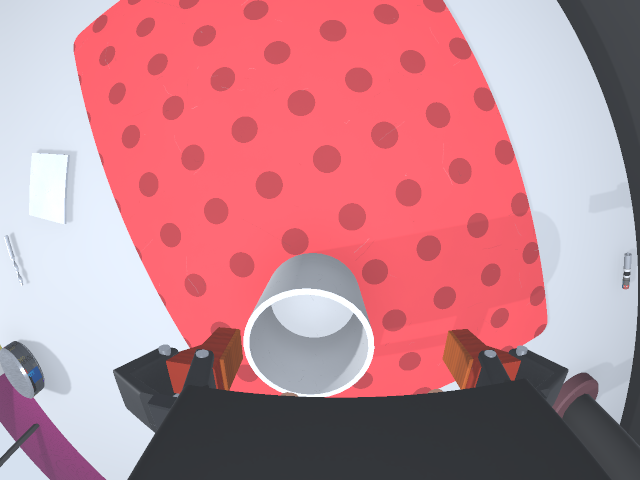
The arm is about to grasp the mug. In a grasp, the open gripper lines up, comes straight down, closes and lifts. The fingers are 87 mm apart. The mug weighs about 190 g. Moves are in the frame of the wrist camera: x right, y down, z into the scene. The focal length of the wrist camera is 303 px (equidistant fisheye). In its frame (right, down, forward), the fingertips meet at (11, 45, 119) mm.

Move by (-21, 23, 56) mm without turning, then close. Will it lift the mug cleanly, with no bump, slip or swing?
Yes

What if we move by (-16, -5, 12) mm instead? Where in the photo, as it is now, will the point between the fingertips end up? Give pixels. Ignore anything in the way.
(308, 329)

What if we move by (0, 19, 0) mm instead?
(344, 388)

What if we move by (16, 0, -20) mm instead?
(396, 365)

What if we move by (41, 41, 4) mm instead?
(426, 417)

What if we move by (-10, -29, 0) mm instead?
(322, 280)

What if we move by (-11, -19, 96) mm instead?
(319, 275)

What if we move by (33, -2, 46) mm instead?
(397, 314)

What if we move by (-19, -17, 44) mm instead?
(304, 290)
